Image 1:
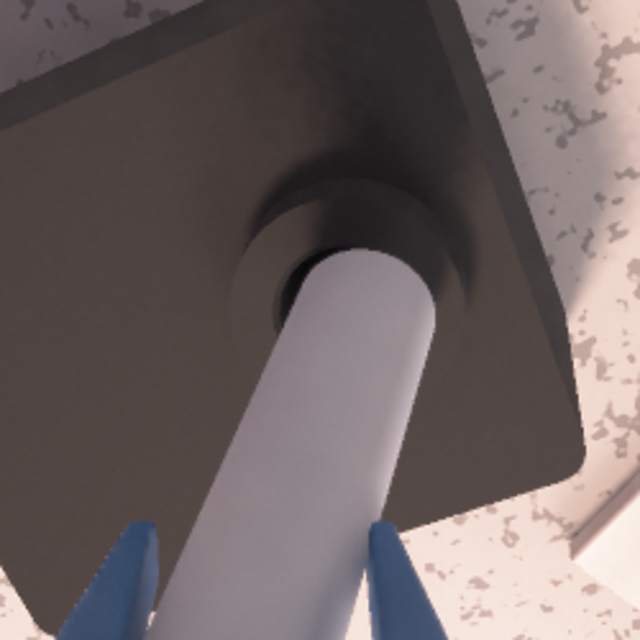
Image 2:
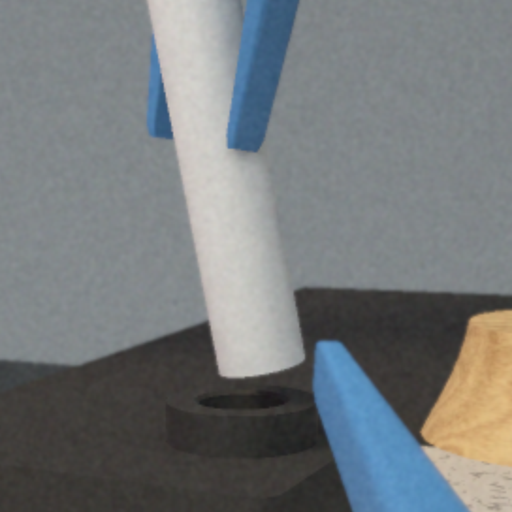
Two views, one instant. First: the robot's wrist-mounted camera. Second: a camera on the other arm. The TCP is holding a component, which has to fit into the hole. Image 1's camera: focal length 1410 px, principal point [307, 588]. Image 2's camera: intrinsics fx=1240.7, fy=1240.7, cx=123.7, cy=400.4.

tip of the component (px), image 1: [366, 314]
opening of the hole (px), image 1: [346, 314]
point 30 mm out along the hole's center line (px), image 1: [319, 439]
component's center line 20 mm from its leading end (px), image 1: [326, 422]
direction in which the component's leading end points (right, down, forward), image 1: [0.21, -0.63, 0.75]
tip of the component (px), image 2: [262, 365]
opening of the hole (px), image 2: [241, 399]
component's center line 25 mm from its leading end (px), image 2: [233, 213]
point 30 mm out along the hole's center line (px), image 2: [241, 214]
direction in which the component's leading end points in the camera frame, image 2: [0.20, 0.96, 0.21]
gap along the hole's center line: 6 mm
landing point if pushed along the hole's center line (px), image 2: [262, 399]
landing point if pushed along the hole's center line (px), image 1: [369, 294]
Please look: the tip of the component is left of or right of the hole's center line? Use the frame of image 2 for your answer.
right
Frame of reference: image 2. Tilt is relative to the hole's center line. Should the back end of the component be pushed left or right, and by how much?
Right, 10°
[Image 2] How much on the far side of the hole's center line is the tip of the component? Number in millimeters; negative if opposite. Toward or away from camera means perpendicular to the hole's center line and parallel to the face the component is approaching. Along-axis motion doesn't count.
0
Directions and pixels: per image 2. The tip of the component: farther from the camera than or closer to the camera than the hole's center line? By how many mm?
0 mm
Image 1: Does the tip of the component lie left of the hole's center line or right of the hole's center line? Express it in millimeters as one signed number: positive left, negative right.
-2
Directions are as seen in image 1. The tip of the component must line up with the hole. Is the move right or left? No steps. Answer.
left
